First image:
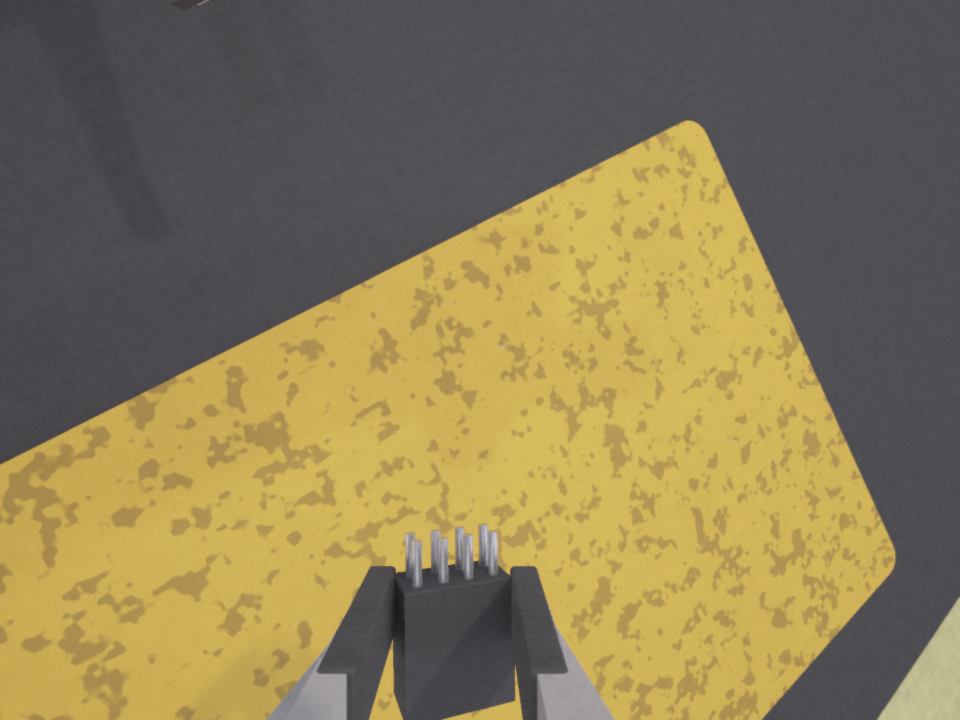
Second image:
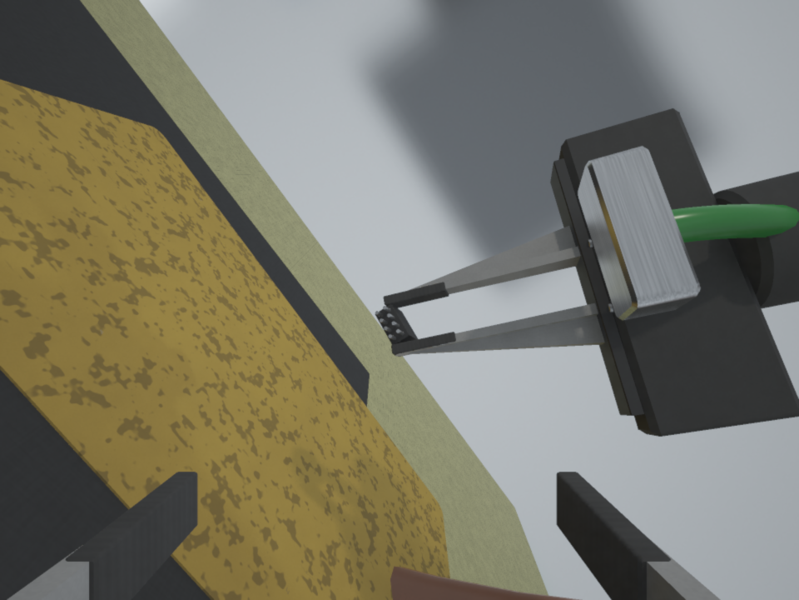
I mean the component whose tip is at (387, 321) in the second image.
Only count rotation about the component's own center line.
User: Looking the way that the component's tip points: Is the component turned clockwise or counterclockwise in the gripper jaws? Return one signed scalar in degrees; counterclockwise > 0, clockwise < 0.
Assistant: -20
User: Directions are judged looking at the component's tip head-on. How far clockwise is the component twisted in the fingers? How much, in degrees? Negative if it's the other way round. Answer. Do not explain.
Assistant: -20
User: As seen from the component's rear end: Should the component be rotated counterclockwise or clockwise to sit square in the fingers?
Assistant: Counterclockwise
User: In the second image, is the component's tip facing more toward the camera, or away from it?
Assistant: Toward
